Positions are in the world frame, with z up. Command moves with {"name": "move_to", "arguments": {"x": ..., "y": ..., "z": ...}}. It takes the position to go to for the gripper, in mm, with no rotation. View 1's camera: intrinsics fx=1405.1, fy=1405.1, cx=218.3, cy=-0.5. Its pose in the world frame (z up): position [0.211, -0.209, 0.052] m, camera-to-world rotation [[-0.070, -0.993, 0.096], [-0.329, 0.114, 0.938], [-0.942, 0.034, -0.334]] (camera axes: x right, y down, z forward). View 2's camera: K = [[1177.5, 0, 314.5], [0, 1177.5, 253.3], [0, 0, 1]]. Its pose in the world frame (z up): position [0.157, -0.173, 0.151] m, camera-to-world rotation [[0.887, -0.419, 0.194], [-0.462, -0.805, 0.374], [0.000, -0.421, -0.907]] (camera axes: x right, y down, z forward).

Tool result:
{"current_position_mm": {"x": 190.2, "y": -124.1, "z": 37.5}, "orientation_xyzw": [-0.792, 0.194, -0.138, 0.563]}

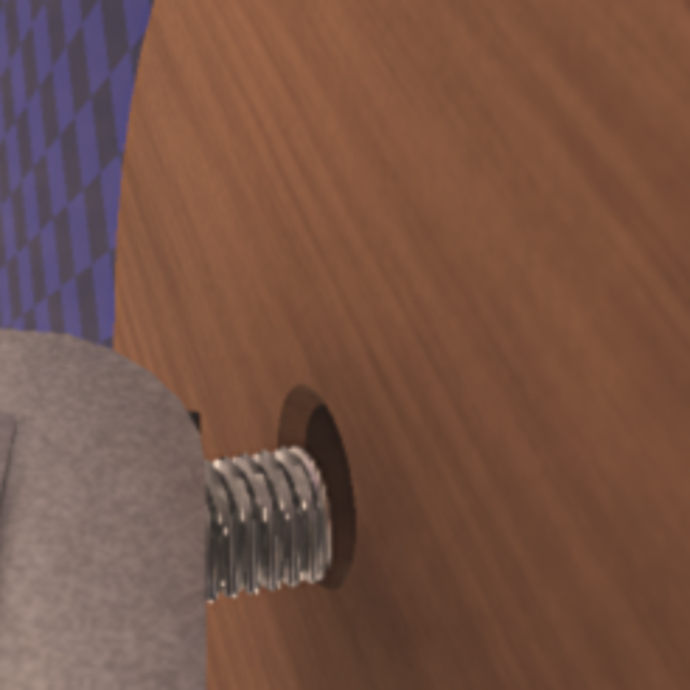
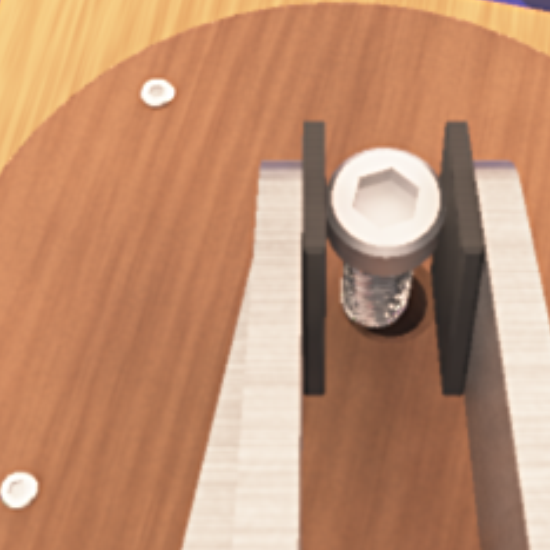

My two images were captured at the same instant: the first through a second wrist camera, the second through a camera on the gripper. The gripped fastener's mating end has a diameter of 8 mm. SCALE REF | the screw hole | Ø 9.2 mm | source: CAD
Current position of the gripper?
{"x": 190.2, "y": -124.1, "z": 37.5}
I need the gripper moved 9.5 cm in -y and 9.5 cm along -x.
{"name": "move_to", "arguments": {"x": 95.2, "y": -219.1, "z": 37.5}}
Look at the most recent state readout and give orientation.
[-0.792, 0.194, -0.138, 0.563]
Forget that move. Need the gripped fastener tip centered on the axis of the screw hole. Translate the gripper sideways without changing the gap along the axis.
{"name": "move_to", "arguments": {"x": 192.0, "y": -124.9, "z": 37.5}}
